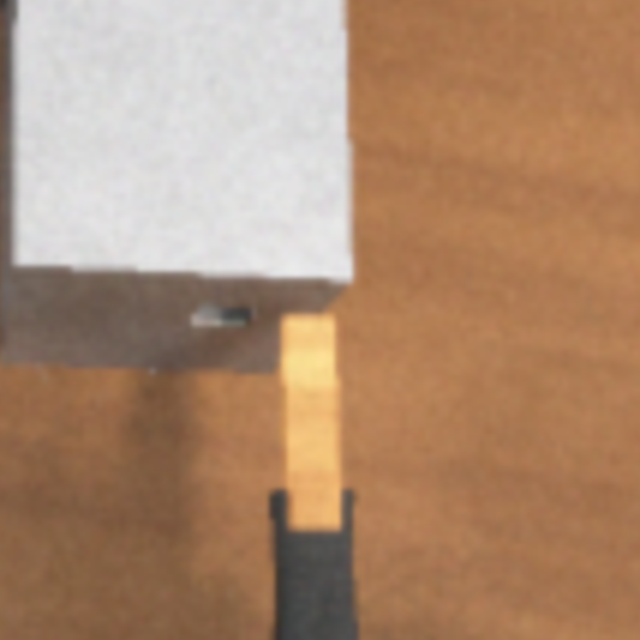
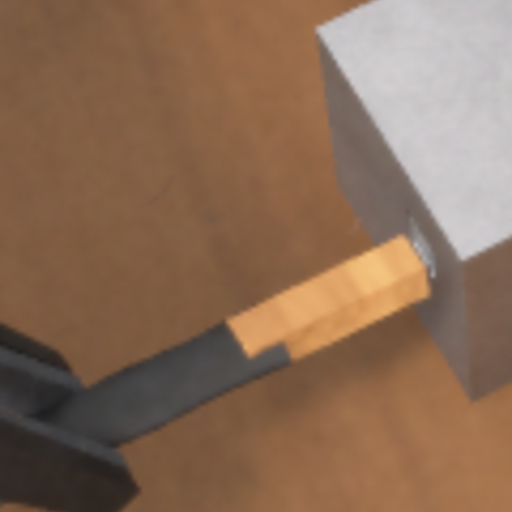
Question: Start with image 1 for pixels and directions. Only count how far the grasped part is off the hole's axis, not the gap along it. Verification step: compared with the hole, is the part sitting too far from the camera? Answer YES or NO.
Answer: NO
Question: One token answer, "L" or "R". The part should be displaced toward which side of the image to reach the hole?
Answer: L
